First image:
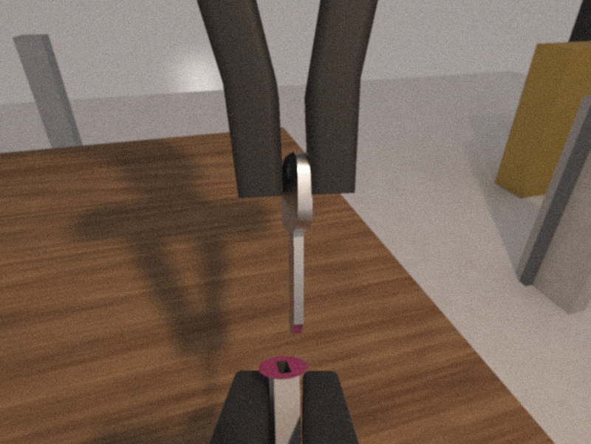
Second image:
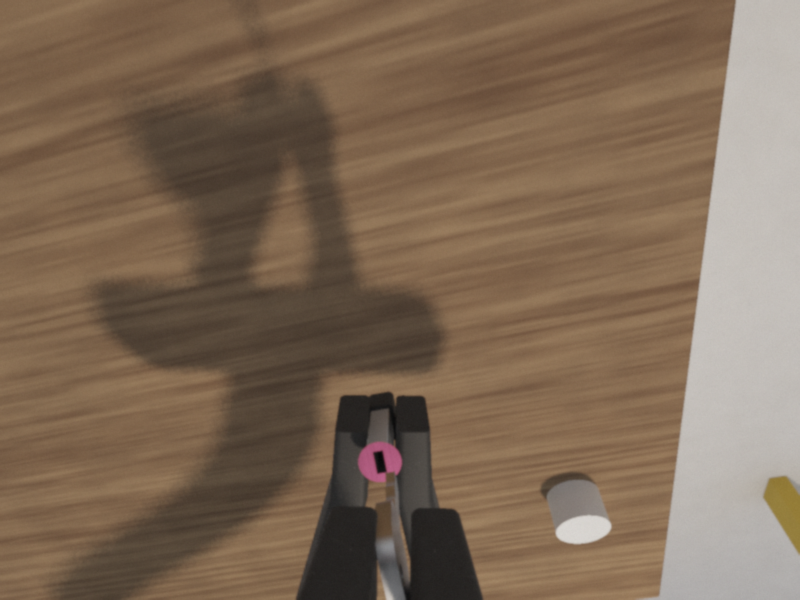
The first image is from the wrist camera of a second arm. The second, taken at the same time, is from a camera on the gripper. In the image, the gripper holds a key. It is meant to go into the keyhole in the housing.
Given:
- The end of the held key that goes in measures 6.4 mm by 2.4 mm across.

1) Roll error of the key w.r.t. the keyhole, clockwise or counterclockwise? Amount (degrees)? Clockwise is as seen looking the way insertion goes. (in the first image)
2° counterclockwise

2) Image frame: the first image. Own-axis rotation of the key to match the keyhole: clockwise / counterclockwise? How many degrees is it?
2° clockwise

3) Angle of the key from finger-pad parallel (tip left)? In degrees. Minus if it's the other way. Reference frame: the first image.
+2

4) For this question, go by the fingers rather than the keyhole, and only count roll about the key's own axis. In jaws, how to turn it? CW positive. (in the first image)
+13°

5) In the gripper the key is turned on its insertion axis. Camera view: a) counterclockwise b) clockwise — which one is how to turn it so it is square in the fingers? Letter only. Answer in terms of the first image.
b

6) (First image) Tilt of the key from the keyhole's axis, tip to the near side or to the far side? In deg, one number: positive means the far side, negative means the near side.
-2

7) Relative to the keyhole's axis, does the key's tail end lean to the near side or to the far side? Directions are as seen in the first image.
far side

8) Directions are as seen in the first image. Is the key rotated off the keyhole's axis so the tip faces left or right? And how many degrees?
1° left

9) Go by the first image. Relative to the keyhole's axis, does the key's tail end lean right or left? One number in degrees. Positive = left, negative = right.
-1

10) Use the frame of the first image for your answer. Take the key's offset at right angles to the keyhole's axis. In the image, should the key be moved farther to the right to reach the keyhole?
No

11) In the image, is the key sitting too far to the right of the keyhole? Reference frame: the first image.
Yes

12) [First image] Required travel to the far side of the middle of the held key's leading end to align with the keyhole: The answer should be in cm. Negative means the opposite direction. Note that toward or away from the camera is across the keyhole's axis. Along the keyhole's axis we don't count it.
-0.06

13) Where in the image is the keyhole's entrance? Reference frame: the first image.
(283, 366)

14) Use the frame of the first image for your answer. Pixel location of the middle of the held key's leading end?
(295, 332)

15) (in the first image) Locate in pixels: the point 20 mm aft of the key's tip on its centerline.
(295, 252)

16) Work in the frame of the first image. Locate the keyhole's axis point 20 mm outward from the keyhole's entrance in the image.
(281, 287)

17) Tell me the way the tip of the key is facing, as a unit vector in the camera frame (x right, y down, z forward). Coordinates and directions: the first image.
[0.00, 1.00, 0.03]

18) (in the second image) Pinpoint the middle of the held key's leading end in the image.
(391, 475)

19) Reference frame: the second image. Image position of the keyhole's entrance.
(380, 462)

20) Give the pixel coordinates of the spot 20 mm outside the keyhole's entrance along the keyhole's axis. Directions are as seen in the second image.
(377, 501)

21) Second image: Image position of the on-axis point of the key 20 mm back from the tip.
(392, 516)

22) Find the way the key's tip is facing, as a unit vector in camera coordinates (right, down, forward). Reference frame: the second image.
[-0.03, -0.14, 0.99]

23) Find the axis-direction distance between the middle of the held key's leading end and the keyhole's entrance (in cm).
0.85

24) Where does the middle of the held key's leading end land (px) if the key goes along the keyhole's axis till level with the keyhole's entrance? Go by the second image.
(391, 460)

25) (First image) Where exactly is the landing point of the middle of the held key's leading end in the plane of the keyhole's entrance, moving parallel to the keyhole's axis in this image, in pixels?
(296, 365)
